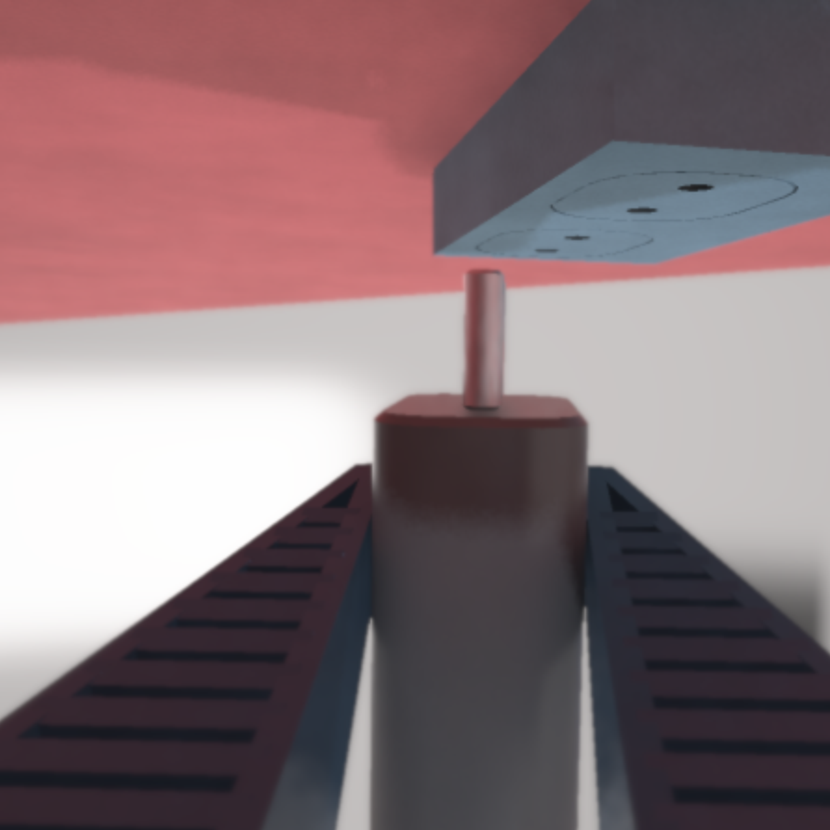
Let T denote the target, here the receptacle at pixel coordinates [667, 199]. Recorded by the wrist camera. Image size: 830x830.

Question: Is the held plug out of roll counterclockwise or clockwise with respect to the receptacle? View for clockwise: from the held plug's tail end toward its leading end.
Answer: Counterclockwise
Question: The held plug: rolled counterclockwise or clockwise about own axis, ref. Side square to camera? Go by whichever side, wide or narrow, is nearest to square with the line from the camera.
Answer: Counterclockwise
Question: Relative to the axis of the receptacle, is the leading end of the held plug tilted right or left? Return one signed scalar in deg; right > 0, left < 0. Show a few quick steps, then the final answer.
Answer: Leading end at (487, 274)
50 mm back along its center line: (479, 680)
If it were straight, that would be at (483, 687)
The difference has a component of 5.7 px left
At about 8.1 px/mm, that's 5.7 / 8.1 = 0.7 mm
Its tail end leans asin(0.7 / 50) = 1° that way, so its leading end points right
Answer: 1
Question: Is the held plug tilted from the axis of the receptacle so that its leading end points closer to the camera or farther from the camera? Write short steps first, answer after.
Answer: If it were straight, the held plug would be seen about 84° from end-on
It's seen about 87° from end-on
Its tail end leans 87 - 84 = 3° farther from the camera, so its leading end points closer to the camera
Answer: Closer
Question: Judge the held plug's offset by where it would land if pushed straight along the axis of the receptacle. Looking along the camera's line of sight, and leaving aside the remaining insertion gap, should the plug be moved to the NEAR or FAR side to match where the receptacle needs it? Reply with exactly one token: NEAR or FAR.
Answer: FAR
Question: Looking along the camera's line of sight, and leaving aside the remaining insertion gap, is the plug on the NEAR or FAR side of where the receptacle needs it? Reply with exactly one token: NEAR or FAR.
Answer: NEAR
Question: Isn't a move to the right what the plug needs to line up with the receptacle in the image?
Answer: Yes
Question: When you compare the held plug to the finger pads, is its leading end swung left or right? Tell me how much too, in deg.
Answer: Right, 1°
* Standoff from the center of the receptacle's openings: 14.4 mm
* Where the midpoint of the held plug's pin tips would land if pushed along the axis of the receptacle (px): (488, 154)
